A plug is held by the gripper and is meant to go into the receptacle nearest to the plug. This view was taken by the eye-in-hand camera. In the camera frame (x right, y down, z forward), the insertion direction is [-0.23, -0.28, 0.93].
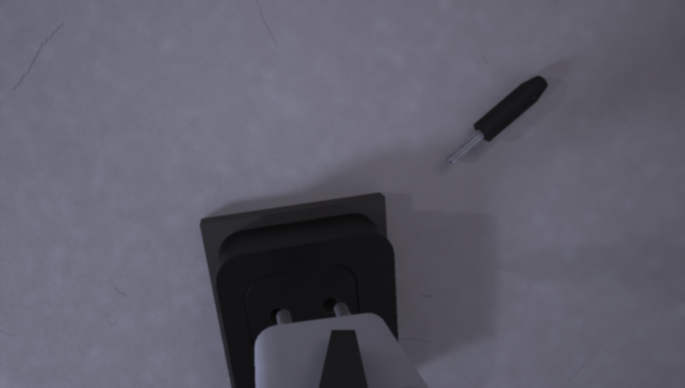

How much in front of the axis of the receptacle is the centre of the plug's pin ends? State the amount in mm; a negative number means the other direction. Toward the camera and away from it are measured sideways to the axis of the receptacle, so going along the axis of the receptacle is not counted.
4.3
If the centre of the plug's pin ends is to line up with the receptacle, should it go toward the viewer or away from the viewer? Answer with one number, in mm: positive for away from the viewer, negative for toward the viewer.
4.3
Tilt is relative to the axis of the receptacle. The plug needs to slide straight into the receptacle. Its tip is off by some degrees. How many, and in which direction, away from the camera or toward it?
7 degrees, away from the camera.
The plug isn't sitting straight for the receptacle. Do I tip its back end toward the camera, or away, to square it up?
Away
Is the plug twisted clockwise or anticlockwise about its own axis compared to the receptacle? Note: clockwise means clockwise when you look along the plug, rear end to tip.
clockwise
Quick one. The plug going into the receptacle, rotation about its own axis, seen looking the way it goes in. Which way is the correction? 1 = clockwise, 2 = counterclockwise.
2
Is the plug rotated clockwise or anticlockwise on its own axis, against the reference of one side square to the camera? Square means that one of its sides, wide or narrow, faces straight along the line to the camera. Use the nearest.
clockwise
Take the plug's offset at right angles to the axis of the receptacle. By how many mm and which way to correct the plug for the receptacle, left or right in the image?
2.4 mm left
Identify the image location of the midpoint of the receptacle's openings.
(304, 310)
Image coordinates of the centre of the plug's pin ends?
(312, 311)
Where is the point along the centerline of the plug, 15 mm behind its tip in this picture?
(319, 333)
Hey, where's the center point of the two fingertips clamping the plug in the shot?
(343, 369)
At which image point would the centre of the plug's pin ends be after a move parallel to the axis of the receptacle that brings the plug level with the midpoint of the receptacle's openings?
(308, 298)
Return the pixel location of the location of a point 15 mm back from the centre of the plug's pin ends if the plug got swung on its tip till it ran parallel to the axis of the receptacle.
(320, 338)
